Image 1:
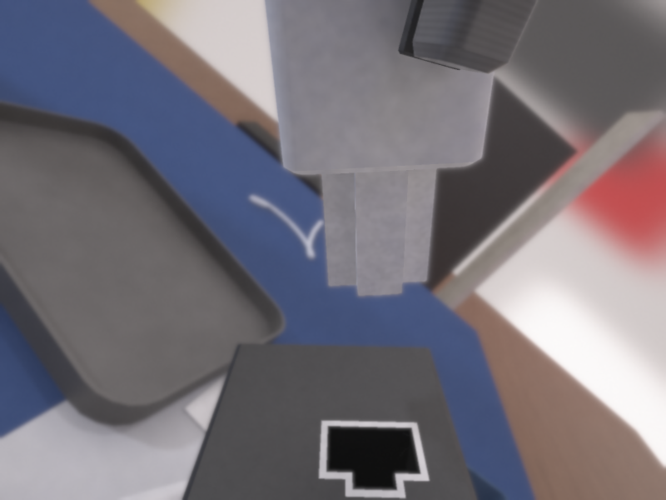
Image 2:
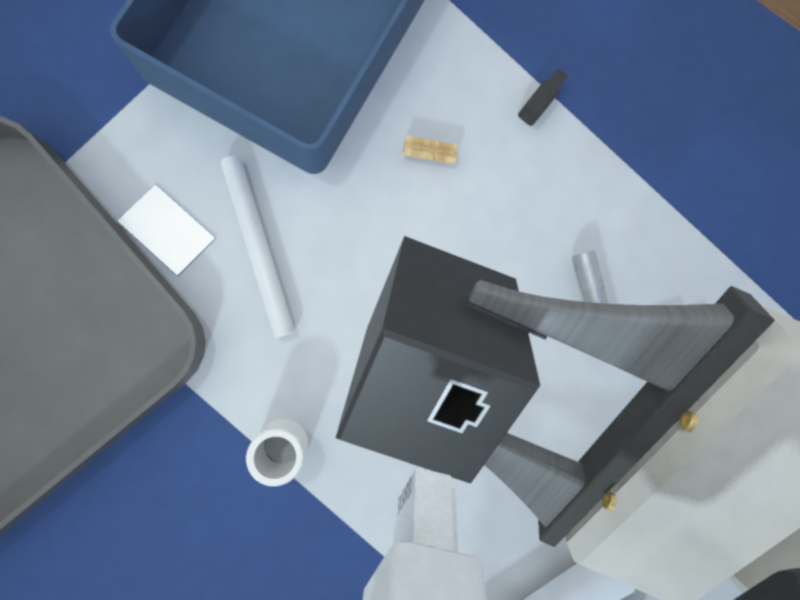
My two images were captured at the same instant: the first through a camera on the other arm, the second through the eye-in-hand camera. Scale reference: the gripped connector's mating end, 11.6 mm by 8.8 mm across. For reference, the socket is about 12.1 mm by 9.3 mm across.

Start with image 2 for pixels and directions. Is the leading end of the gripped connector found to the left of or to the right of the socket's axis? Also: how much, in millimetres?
Left, 6.4 mm
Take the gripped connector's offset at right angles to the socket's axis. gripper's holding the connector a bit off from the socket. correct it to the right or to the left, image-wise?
to the right
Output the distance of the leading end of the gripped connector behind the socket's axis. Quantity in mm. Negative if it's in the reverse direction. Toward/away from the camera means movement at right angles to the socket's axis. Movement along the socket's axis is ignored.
-1.9
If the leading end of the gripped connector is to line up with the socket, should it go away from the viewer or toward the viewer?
Away
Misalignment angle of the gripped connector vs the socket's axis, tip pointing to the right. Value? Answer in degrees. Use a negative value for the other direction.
-2.7
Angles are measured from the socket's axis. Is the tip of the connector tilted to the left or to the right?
The tip is tilted to the left.
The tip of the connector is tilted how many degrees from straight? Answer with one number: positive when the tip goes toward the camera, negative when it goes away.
+4.8°
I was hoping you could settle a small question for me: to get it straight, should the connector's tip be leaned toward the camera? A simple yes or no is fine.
No
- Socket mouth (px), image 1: (371, 448)
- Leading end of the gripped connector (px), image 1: (374, 270)
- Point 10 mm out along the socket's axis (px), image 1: (376, 393)
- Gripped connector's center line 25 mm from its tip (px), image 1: (376, 44)
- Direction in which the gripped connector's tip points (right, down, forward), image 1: [0.05, 0.87, 0.50]
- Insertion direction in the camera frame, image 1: [-0.02, 0.90, 0.43]
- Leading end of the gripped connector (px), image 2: (422, 488)
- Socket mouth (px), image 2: (456, 407)
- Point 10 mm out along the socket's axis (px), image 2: (456, 440)
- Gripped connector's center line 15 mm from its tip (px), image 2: (420, 574)
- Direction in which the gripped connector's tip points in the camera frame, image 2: [0.05, -0.58, 0.81]
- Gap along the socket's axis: 23.9 mm
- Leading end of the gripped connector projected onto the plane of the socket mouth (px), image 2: (428, 399)
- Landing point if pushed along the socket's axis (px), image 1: (364, 409)
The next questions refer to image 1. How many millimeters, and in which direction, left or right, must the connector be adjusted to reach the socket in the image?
1.4 mm, right
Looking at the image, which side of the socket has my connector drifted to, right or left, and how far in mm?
Left, 1.4 mm
